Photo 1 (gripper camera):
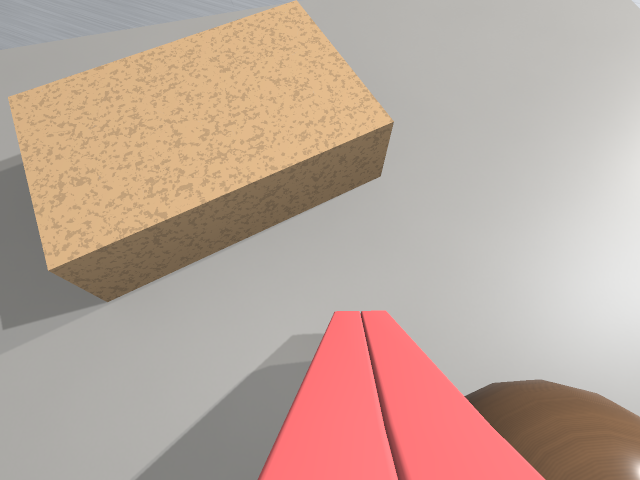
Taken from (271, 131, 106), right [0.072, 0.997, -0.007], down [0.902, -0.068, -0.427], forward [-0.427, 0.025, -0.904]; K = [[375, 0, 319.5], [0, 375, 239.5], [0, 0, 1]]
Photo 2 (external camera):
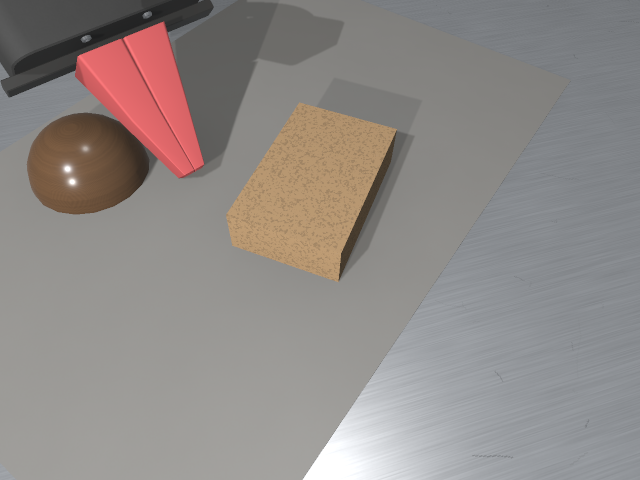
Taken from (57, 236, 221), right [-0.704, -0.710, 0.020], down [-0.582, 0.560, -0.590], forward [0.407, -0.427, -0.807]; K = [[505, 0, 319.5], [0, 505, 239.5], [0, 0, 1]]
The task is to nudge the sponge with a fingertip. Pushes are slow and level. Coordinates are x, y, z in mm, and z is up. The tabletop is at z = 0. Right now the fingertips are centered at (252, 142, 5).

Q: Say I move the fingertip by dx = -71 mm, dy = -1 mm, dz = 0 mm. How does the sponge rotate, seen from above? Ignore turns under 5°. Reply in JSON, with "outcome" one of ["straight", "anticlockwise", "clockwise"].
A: {"outcome": "anticlockwise"}

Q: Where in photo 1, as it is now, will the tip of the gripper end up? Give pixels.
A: (333, 126)

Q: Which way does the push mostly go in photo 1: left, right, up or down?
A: up
